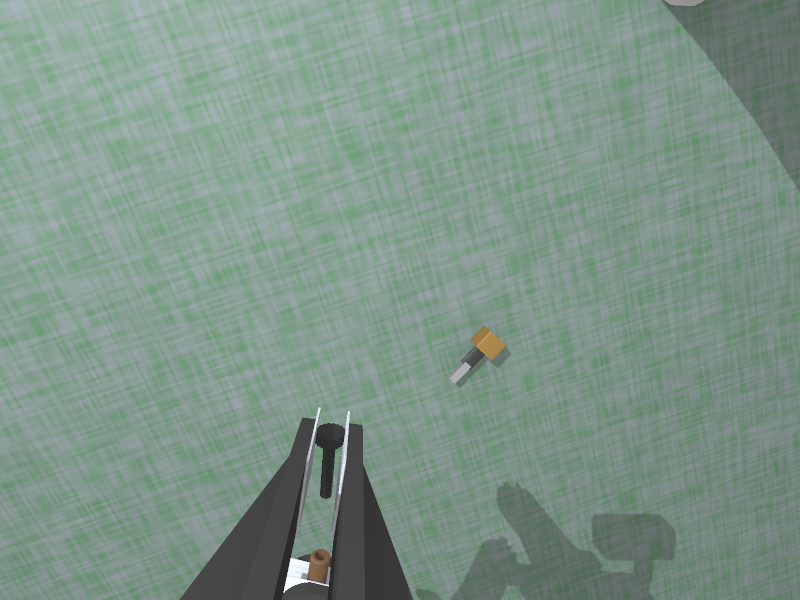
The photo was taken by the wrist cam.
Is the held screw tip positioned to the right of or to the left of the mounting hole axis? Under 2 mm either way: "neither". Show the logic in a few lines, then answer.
Leading end at (325, 494), mounting hole at (320, 555)
Gap along the axis ≈ 23.3 mm
Pushed straight in, it lands at (316, 554)
Its miss has a component of 4.5 px to the left
Scale that way ≈ 2.95 px/mm
Offset = 4.5 / 2.95 = 1.5 mm
Answer: neither

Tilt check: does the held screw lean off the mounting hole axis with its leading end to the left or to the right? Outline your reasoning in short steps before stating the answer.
Leading end at (325, 494)
20 mm back along its center line: (329, 442)
If it were straight, that would be at (334, 440)
The difference has a component of 4.2 px to the left
At about 3.15 px/mm, that's 4.2 / 3.15 = 1.3 mm
Its tail end leans asin(1.3 / 20) = 4° that way, so its leading end points to the right
Answer: right

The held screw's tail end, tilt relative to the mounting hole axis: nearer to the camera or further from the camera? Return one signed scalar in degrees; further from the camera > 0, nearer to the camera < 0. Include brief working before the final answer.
If it were straight, the held screw would be seen about 54° from end-on
It's seen about 50° from end-on
Its tail end leans 54 - 50 = 4° nearer to the camera, so its leading end points further from the camera
Answer: -4

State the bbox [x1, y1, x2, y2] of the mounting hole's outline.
[314, 550, 326, 560]

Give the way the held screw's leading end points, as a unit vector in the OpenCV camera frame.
[-0.11, 0.96, 0.27]

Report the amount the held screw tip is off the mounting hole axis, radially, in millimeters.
1.5 mm
